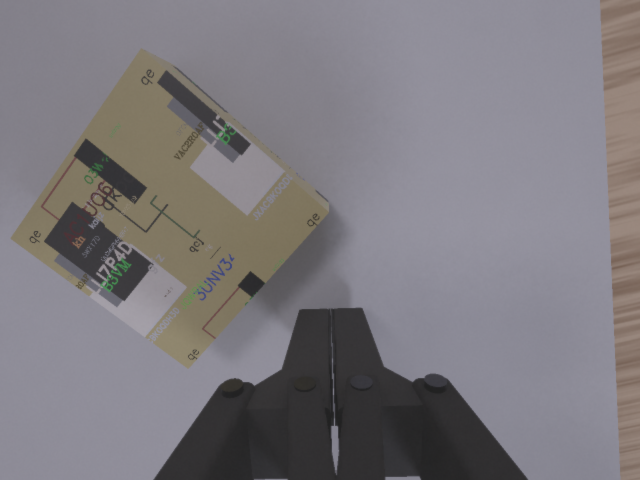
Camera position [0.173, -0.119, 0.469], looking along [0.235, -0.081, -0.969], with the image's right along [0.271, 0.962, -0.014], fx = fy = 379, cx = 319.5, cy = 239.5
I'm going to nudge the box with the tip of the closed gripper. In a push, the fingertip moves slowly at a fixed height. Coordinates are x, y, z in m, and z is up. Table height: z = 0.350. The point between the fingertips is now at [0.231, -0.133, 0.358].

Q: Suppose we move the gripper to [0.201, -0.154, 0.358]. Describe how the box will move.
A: It slides along with almost no turn.

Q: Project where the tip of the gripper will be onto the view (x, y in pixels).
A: [241, 262]

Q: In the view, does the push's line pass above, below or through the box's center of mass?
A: Through it
